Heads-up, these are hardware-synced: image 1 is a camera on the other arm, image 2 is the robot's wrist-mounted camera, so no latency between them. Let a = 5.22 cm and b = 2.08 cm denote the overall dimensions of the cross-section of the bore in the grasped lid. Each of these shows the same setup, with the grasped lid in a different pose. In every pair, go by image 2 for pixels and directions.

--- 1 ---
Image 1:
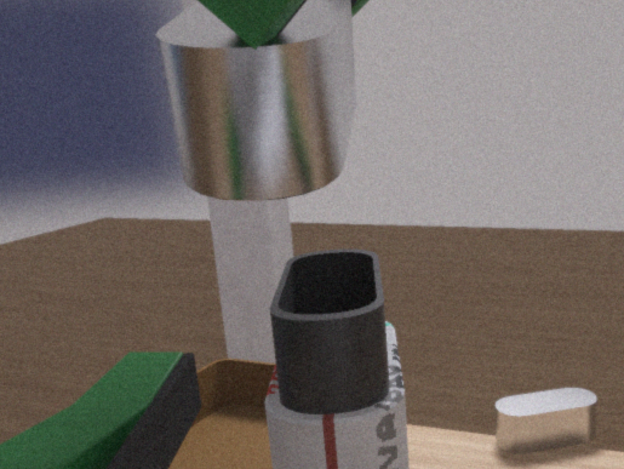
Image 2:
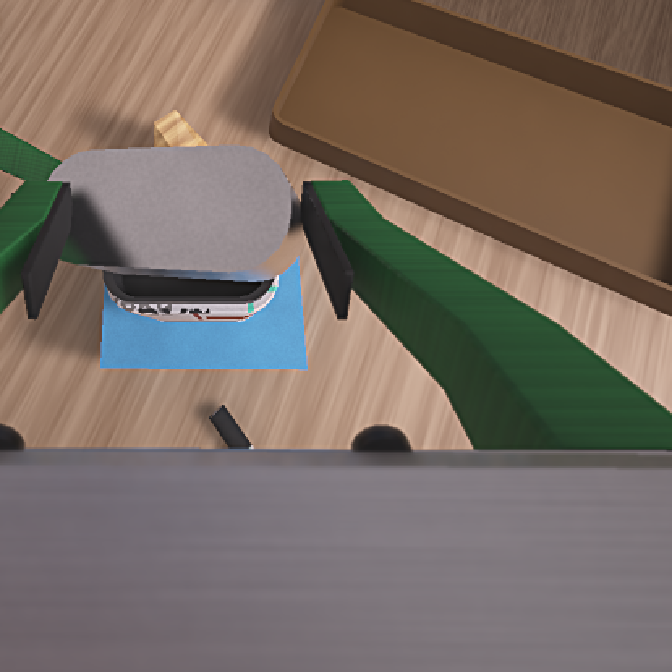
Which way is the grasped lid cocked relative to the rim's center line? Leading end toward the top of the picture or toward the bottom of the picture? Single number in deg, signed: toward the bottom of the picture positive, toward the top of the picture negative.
-1
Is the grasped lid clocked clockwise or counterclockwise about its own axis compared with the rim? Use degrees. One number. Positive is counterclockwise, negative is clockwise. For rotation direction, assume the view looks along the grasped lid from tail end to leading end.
-5
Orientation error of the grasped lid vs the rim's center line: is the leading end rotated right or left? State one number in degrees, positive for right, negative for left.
15
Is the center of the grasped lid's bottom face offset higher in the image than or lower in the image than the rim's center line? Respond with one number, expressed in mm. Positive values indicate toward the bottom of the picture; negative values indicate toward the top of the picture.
-6.9
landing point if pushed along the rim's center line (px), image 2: (193, 242)

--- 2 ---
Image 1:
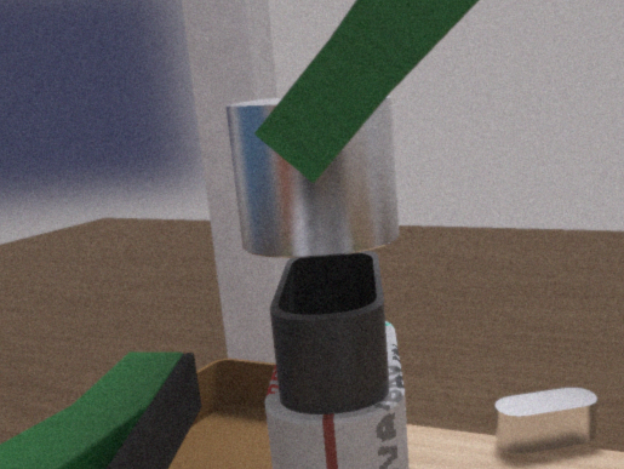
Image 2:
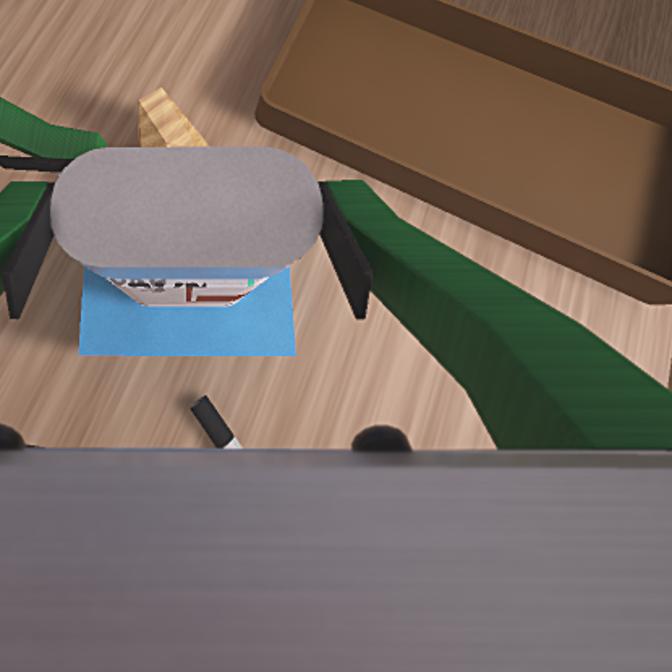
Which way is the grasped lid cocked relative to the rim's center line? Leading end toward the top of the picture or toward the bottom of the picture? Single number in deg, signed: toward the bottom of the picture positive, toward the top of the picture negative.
0
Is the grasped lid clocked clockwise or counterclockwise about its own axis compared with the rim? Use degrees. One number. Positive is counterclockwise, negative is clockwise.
0
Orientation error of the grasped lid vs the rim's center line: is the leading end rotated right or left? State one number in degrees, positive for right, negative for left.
0
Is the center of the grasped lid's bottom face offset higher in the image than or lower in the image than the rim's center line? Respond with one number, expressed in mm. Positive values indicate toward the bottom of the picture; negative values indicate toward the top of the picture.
0.0
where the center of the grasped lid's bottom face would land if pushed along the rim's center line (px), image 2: (186, 234)

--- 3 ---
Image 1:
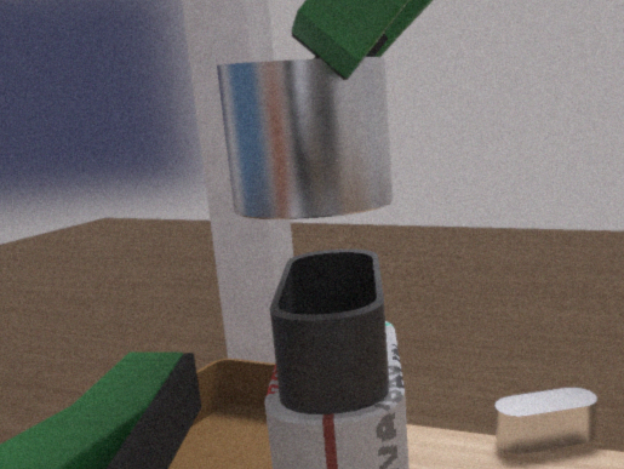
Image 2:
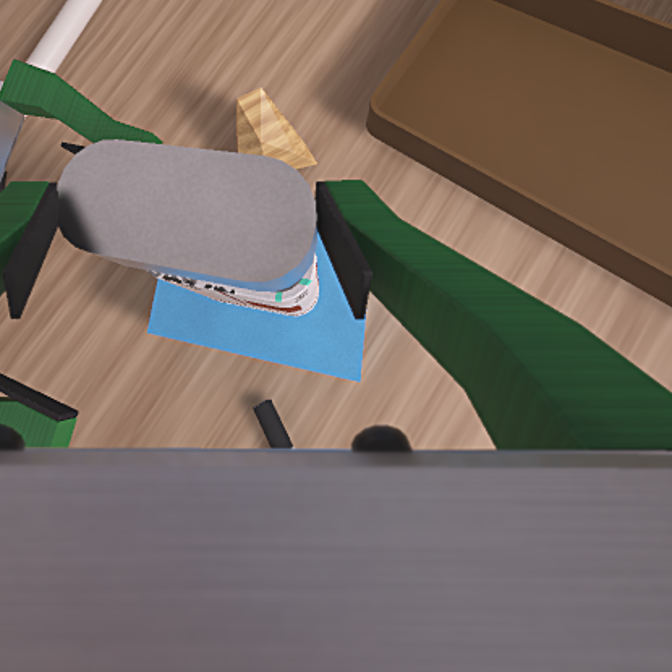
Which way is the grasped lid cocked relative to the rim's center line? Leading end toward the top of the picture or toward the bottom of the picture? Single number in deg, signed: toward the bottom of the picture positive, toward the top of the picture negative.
0
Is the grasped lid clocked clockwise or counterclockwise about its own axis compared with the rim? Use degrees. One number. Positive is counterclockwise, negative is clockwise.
0
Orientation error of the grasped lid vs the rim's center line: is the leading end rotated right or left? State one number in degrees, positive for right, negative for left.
0
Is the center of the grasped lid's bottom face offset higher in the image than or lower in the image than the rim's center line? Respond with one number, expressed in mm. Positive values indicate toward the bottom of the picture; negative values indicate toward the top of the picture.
-0.6
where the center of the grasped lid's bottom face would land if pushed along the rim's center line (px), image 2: (212, 237)

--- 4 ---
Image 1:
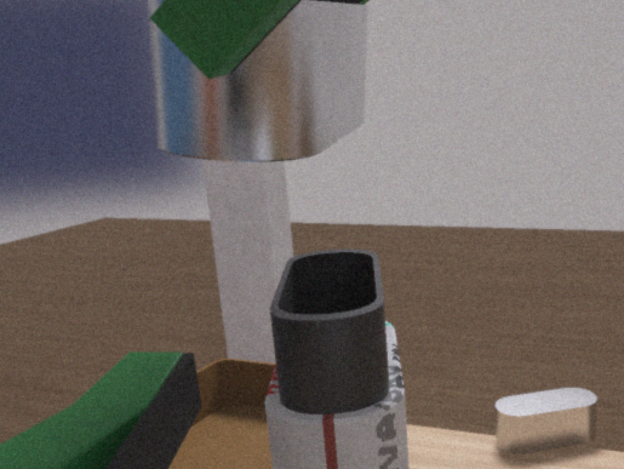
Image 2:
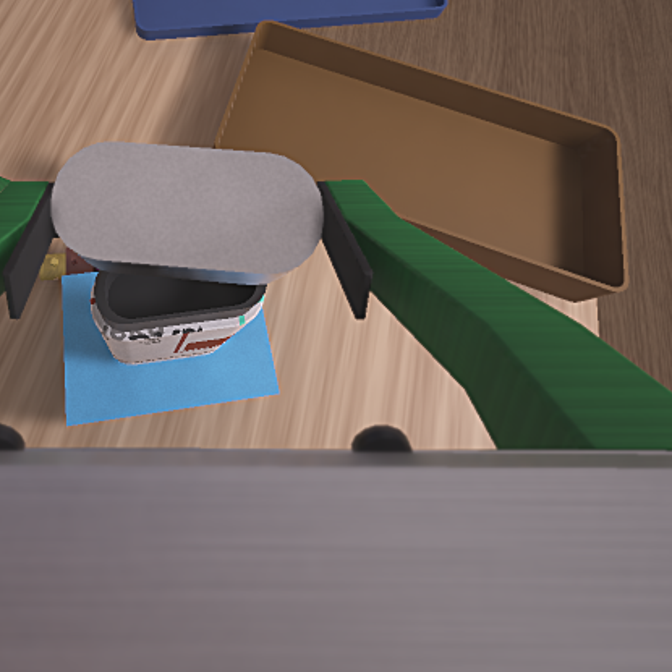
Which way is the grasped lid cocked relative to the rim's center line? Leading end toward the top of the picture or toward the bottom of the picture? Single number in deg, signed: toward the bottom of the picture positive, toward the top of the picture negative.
-6
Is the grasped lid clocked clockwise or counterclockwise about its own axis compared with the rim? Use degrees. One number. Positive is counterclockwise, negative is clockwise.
-12
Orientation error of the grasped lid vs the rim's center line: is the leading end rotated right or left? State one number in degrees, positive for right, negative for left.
4
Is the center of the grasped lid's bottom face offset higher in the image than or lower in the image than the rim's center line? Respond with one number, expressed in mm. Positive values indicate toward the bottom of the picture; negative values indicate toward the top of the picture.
-7.7
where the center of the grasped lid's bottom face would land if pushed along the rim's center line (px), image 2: (179, 255)

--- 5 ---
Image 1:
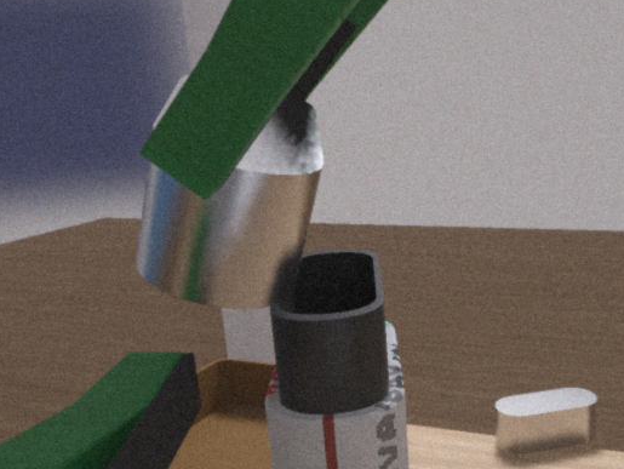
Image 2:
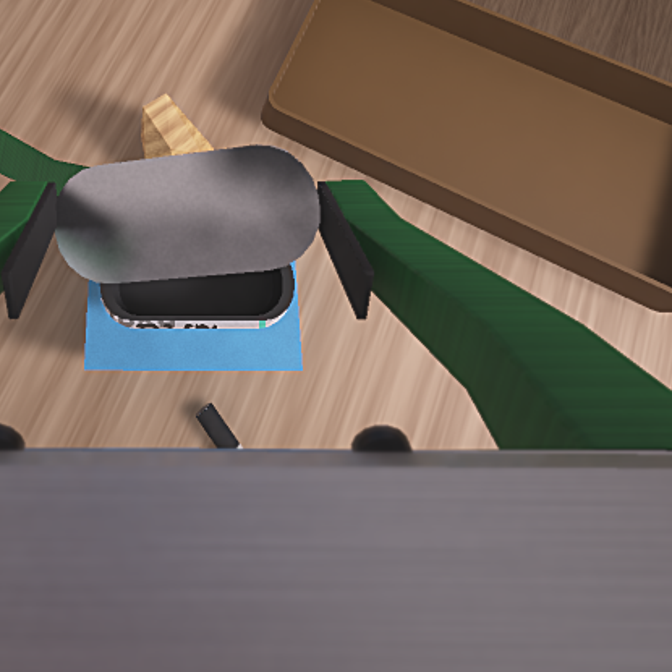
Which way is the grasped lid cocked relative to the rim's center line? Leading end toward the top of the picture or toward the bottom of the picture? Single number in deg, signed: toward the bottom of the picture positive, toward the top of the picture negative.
-18
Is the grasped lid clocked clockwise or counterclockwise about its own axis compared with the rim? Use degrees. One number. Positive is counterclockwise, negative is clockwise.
6
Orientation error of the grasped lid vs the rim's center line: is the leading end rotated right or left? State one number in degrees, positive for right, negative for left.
10
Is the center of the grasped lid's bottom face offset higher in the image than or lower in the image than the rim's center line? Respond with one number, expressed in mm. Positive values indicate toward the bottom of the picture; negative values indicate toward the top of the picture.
-18.7
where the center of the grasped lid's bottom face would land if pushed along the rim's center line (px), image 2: (196, 210)

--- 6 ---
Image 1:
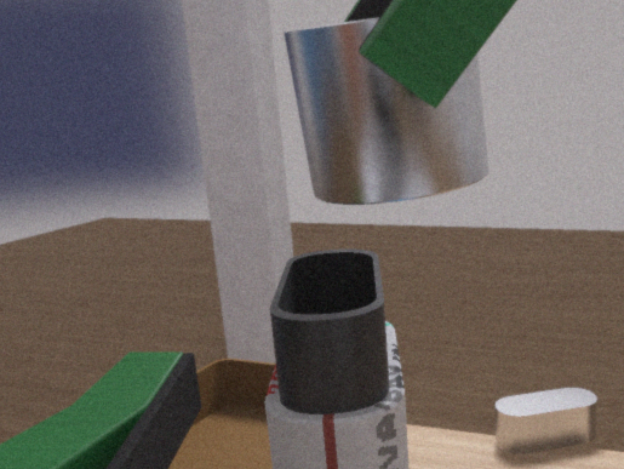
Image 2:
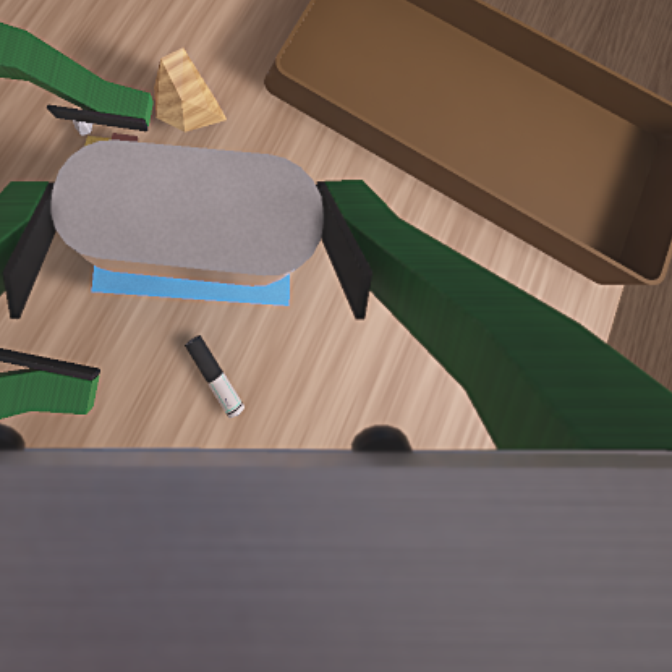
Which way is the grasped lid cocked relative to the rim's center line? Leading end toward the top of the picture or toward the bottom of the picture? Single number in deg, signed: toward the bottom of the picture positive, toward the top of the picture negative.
5
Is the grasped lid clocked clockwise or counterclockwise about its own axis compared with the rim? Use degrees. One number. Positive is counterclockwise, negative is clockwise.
-2
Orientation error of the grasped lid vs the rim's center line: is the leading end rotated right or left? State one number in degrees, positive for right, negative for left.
4
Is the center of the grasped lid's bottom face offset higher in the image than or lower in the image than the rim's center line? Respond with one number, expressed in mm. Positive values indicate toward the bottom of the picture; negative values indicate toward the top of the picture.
12.7
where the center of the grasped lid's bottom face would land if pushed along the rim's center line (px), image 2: (180, 234)
